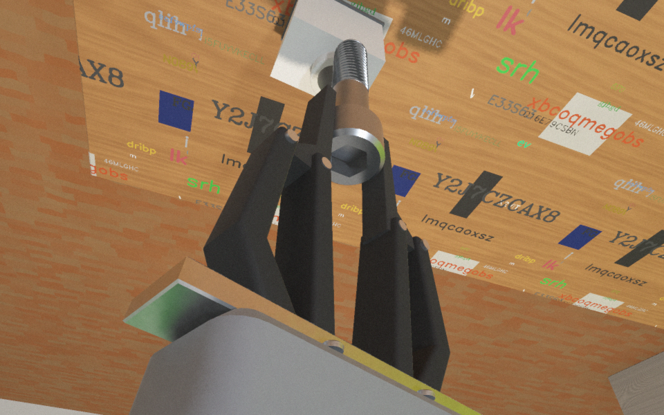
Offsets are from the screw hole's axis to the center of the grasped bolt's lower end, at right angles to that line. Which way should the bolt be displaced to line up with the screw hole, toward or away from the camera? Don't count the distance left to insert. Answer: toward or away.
away

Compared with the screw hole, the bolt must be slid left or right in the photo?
Left

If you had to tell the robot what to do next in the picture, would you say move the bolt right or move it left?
I'd say move it left.
